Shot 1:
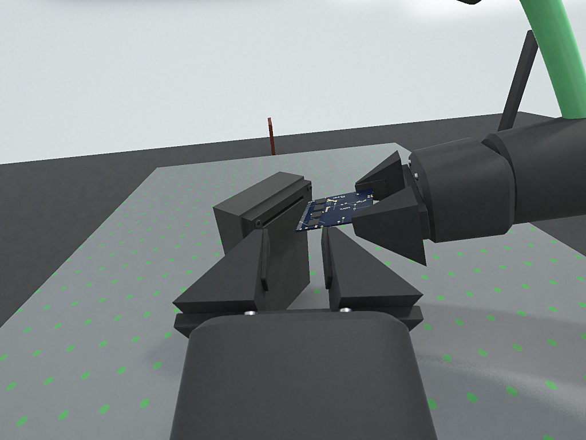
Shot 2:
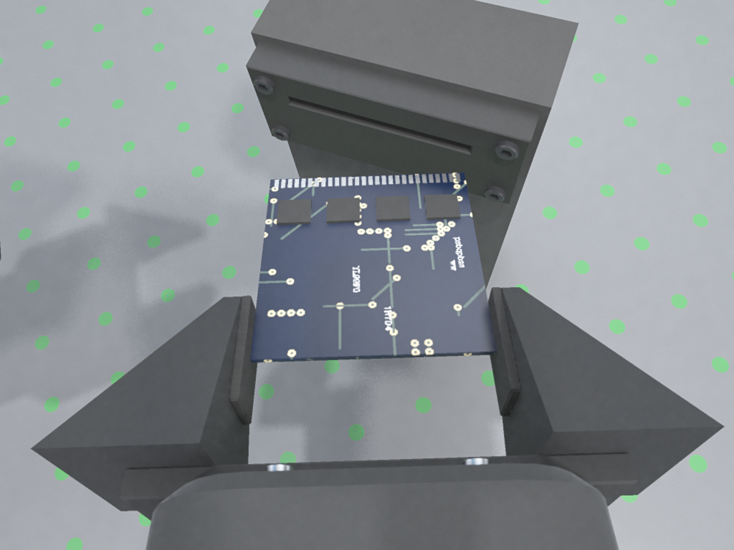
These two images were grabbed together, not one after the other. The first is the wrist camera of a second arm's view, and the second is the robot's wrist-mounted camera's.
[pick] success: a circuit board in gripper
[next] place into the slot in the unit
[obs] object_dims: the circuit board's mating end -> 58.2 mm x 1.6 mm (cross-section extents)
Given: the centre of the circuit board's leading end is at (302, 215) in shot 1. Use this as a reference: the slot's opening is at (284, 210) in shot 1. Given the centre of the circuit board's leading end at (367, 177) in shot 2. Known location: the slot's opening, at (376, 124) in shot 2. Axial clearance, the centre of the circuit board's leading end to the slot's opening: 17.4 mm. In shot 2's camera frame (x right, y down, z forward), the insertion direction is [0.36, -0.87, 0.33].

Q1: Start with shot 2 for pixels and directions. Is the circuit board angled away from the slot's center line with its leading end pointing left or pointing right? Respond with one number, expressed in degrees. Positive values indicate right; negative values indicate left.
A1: -17

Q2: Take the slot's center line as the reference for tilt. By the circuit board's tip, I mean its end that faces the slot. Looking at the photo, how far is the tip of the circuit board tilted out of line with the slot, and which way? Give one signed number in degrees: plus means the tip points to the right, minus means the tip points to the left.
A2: -17°

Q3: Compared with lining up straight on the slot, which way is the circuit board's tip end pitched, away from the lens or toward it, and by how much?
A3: Away from the lens, 22°

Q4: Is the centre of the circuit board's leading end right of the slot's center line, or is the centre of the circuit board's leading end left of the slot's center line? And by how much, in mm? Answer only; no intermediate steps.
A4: right, 4.0 mm
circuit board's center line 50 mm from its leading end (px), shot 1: (359, 204)
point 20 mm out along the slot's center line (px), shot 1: (302, 215)
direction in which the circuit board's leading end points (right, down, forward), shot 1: [-0.92, 0.17, 0.35]
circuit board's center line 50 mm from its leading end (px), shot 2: (372, 317)
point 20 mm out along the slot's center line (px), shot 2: (352, 177)
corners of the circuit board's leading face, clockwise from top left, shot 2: (273, 178), (461, 172), (460, 176), (274, 182)
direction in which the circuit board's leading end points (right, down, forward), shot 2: [-0.02, -0.80, 0.60]
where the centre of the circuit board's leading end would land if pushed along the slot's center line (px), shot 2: (387, 131)
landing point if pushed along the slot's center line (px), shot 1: (287, 210)
